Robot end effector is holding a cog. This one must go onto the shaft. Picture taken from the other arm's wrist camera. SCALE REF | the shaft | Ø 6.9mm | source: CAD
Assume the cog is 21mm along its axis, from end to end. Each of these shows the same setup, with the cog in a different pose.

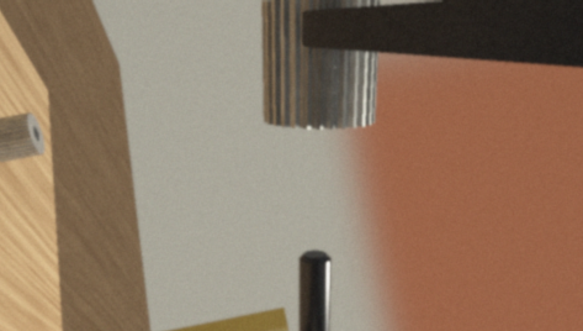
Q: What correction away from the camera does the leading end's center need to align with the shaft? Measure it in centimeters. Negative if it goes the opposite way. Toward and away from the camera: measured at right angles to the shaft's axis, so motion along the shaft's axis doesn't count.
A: -0.12

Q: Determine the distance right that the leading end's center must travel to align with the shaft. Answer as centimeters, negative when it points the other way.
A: -0.05

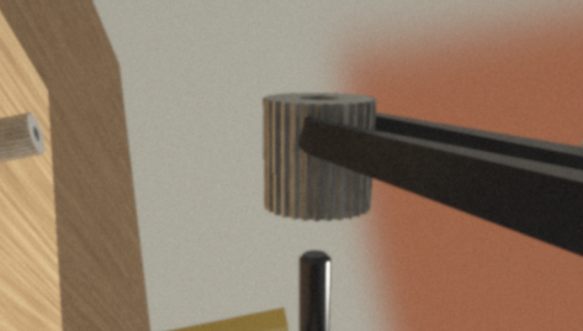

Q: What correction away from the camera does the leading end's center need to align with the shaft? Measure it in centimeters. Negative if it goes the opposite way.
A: 0.02

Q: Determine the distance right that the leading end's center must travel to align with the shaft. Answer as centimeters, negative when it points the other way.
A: -0.03

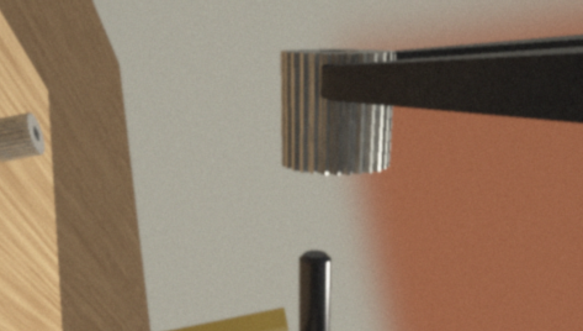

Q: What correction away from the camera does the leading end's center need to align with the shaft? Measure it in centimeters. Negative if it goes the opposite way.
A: -0.22

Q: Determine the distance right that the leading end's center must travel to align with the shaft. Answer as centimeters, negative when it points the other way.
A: -0.38

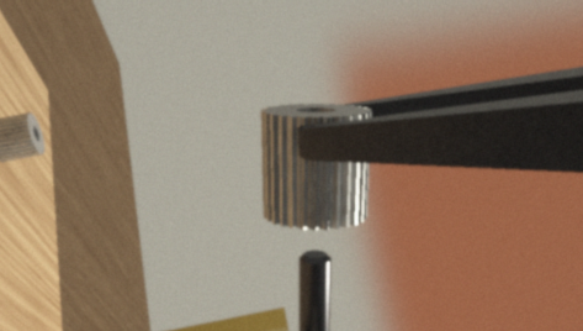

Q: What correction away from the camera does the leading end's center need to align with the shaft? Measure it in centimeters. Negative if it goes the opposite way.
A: -0.25

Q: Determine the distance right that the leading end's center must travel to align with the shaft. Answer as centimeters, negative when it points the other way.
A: 0.01

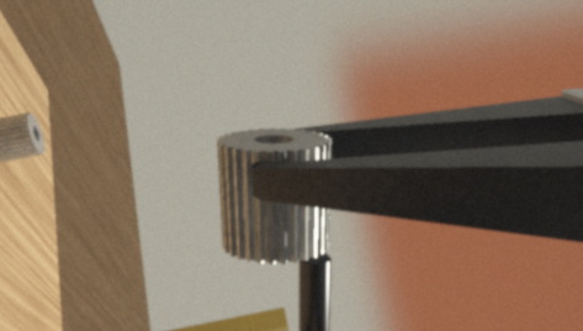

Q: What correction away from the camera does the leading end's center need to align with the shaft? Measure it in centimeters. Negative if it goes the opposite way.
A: 0.30

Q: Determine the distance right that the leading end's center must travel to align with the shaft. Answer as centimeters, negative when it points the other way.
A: 0.82

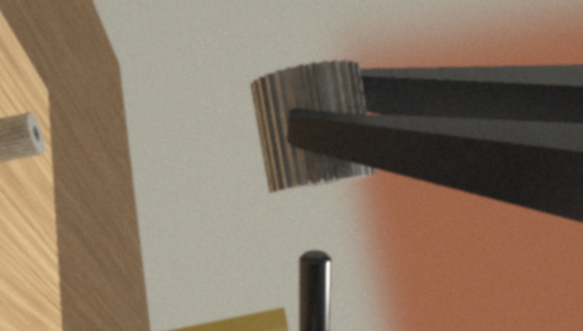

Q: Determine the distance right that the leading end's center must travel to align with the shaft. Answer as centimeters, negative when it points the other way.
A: -0.13

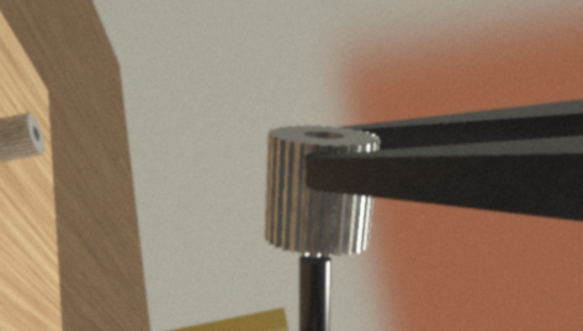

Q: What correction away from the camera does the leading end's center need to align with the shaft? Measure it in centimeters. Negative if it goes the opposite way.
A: 0.04

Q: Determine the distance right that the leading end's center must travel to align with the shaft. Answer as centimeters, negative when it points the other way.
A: -0.03

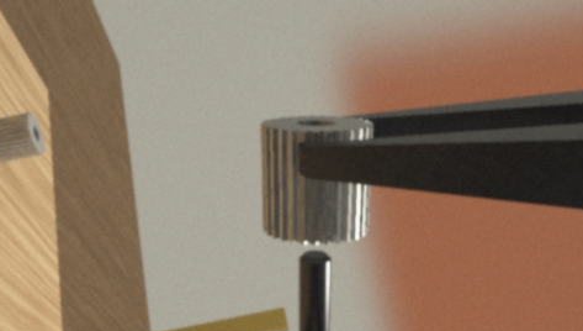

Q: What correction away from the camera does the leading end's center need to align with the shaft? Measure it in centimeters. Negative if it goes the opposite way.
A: 0.00

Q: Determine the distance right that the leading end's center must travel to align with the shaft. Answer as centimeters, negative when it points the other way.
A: 0.00
